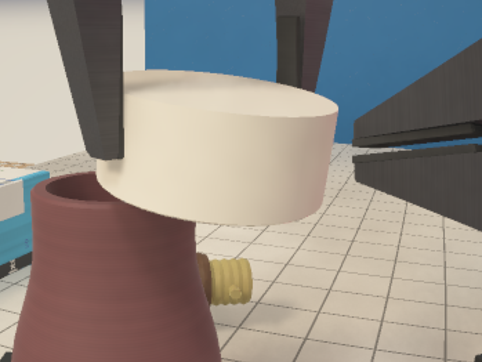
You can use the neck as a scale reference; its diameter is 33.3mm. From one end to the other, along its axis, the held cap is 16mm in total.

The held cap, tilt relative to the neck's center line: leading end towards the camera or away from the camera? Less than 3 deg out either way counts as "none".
away
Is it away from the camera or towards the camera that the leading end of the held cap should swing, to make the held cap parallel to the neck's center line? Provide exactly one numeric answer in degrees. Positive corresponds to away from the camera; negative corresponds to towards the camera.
-6
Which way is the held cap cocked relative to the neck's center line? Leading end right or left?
left
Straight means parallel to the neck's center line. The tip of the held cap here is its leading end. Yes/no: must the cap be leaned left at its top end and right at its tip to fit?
yes
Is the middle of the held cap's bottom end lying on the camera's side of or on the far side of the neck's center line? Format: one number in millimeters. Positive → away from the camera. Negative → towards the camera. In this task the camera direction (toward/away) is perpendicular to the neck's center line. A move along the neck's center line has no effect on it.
-18.1
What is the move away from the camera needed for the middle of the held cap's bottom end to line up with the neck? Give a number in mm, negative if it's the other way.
18.1
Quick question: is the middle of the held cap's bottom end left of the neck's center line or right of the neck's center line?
right
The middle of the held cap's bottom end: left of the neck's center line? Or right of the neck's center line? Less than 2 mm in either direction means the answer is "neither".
right
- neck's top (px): [113, 185]
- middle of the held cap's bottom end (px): [209, 183]
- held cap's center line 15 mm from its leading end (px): [220, 96]
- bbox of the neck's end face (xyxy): [34, 170, 192, 204]
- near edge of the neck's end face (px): [106, 204]
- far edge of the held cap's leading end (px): [203, 153]
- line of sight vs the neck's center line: 78 deg
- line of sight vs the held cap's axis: 73 deg
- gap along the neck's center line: 4.3 mm
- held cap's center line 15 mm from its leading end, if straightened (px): [211, 94]
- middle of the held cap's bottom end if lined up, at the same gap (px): [112, 164]
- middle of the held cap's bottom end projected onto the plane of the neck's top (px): [209, 207]
